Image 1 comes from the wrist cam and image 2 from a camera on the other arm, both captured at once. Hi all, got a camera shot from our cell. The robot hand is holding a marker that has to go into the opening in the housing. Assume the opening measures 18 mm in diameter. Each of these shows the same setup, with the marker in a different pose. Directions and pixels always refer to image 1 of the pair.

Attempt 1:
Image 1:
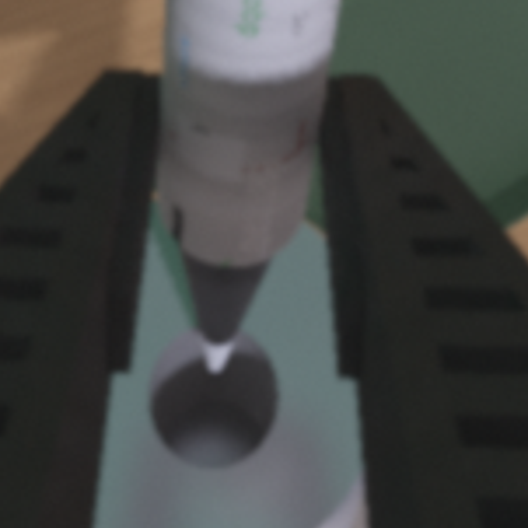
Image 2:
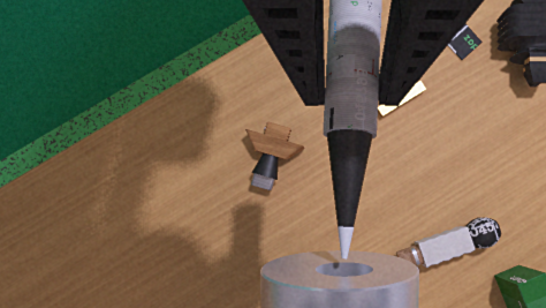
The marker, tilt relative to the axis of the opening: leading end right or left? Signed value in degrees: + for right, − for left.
-3.2

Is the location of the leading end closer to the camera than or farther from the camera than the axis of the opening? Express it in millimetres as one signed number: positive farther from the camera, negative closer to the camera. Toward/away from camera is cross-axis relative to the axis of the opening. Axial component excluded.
+2.7

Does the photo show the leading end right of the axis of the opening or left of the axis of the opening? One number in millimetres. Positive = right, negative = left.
+0.2

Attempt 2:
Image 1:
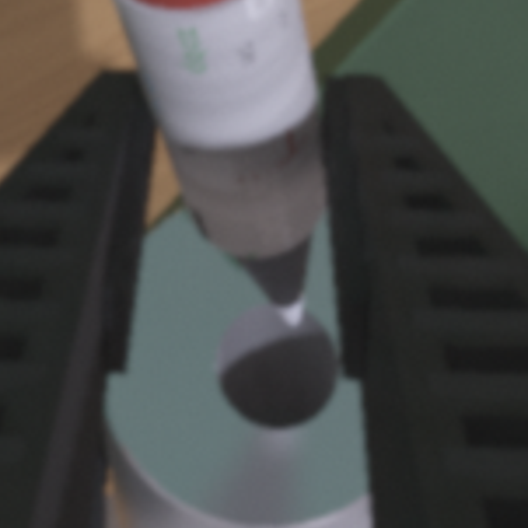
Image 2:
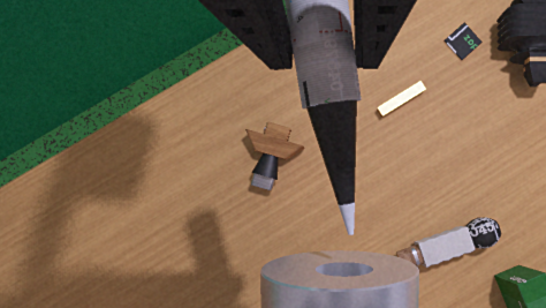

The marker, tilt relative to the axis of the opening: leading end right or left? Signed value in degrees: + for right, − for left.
+7.6

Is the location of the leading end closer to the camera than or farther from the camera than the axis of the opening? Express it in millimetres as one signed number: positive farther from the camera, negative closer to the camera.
+1.2

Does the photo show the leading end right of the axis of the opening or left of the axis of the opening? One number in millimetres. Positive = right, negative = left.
+1.9
